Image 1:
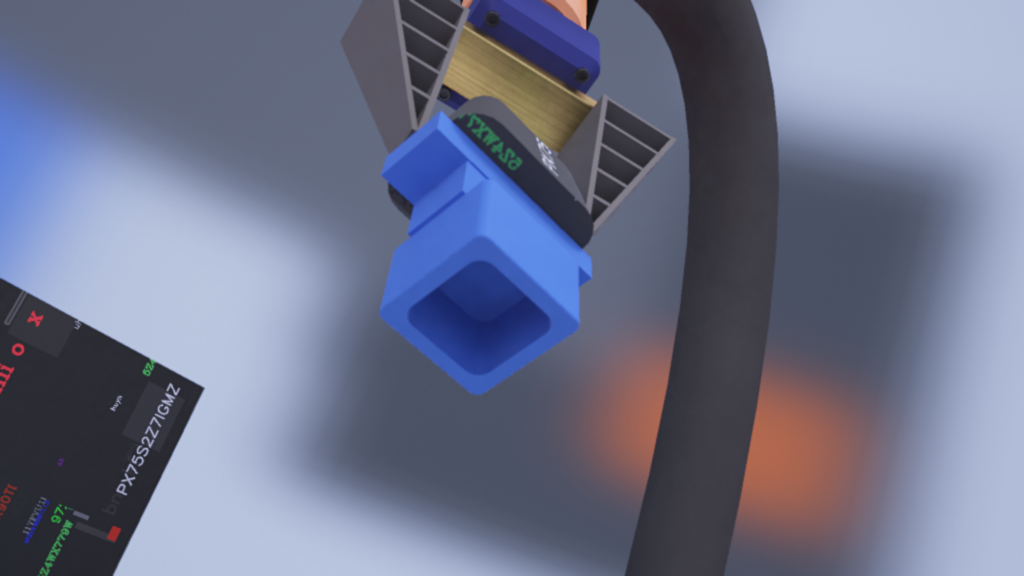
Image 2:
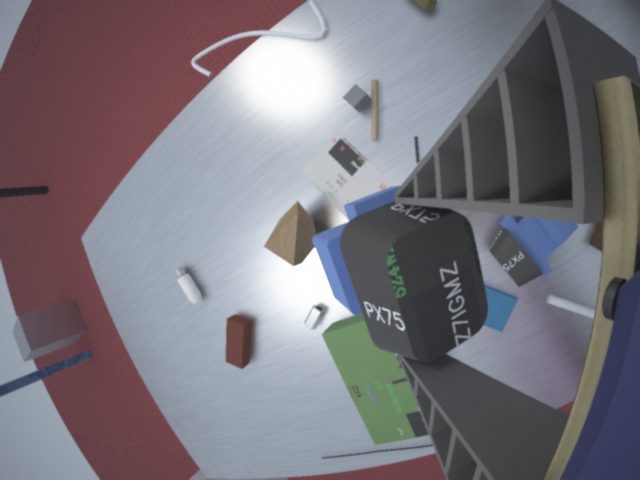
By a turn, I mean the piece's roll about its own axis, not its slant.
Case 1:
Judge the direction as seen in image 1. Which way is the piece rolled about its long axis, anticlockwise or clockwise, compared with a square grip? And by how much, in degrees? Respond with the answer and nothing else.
16 degrees clockwise
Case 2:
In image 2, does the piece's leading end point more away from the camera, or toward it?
Away
